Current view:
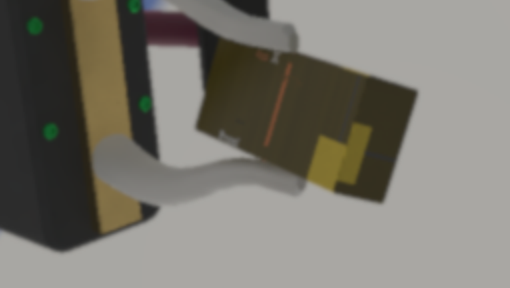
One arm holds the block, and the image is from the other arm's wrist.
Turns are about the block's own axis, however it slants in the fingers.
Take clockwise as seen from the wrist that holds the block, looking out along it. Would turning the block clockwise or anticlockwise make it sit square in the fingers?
clockwise
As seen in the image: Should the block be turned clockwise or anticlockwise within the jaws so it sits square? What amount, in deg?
24 degrees anticlockwise
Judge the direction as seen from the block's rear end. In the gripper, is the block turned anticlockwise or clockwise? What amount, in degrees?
24 degrees anticlockwise
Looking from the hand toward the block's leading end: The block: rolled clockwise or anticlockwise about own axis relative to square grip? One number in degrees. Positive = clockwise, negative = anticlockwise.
-24
